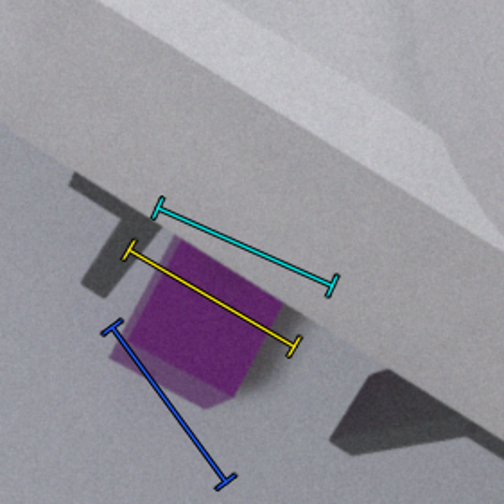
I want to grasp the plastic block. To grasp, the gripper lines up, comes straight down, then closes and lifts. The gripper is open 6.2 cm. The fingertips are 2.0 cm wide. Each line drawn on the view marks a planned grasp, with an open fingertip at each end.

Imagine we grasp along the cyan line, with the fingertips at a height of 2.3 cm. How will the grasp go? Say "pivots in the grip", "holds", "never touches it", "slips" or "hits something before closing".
holds
